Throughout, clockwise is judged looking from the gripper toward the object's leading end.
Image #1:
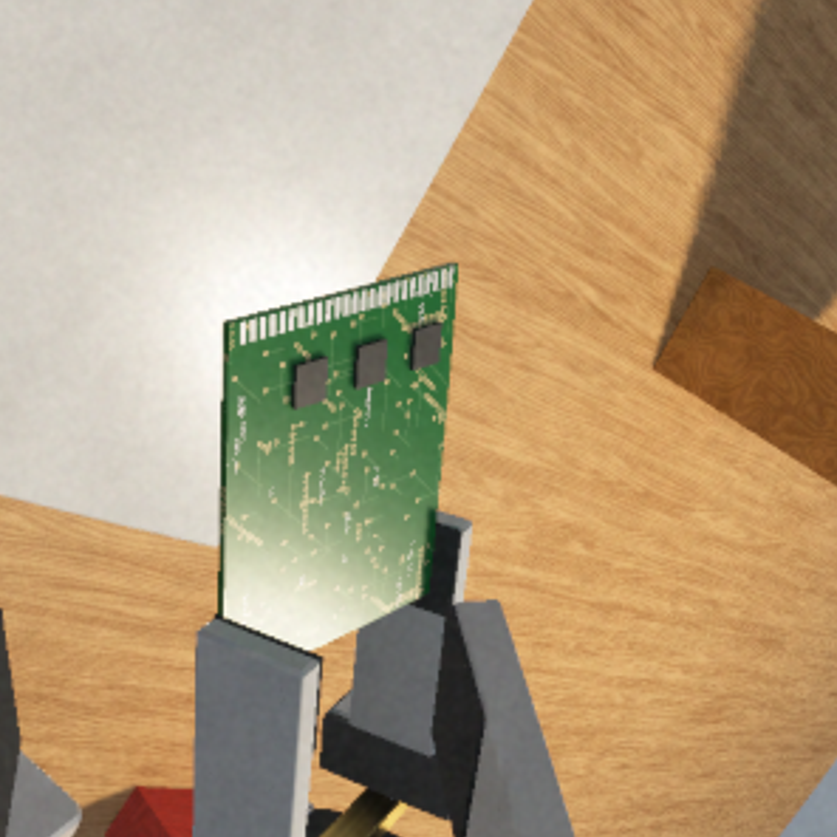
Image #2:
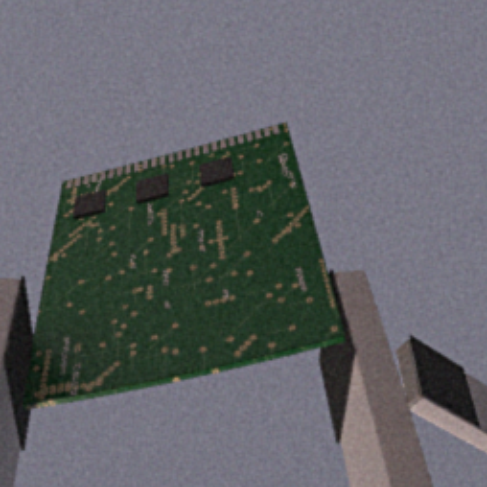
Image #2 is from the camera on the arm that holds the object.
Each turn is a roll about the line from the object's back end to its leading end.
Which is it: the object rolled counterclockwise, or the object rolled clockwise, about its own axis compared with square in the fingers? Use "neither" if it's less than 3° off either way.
Counterclockwise
